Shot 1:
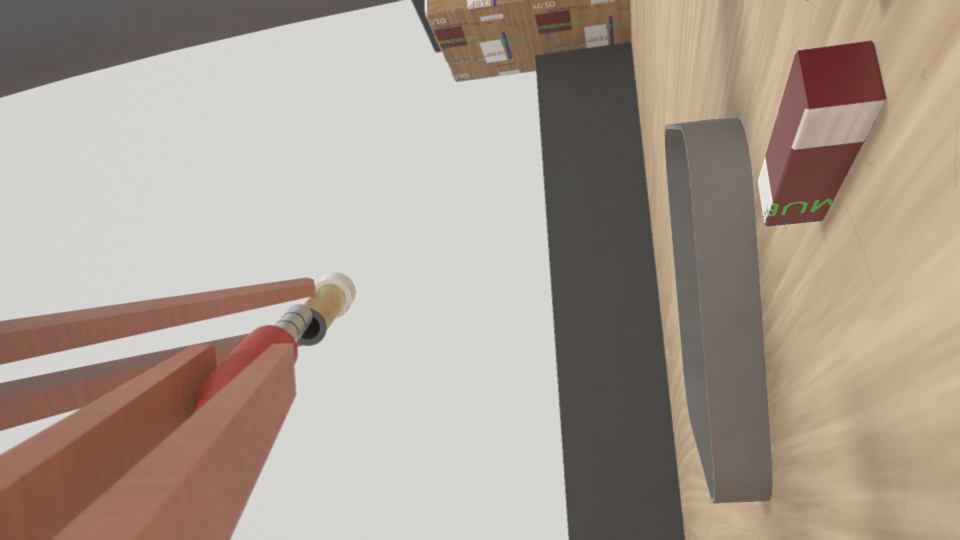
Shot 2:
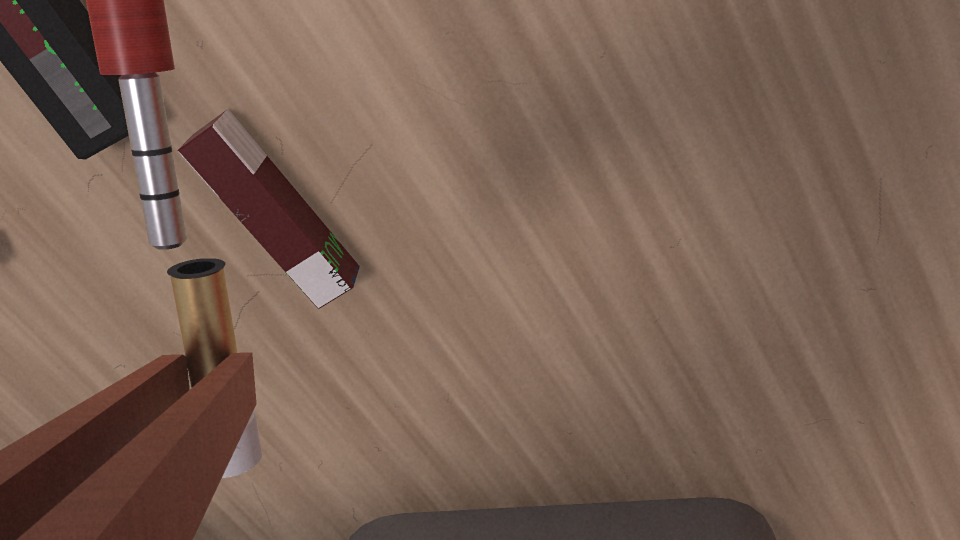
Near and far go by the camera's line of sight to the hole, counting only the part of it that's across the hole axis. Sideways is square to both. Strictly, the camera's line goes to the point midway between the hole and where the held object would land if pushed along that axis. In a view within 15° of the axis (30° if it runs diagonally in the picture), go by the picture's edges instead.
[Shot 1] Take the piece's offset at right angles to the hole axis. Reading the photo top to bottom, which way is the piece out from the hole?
Toward the top
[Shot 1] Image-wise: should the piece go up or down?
Down
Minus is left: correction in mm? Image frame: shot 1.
0.6 mm
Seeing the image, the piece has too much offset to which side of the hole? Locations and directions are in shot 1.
The left
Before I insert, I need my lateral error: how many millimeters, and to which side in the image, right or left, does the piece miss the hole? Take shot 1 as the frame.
0.6 mm, left
